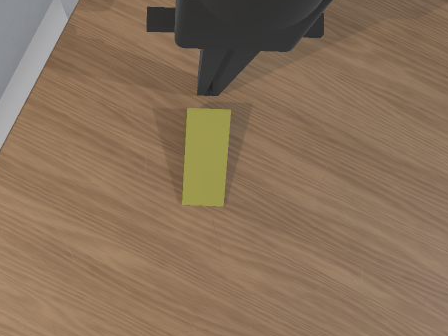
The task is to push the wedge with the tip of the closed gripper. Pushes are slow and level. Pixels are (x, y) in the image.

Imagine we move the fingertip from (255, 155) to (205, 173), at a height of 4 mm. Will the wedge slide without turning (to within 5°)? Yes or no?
No
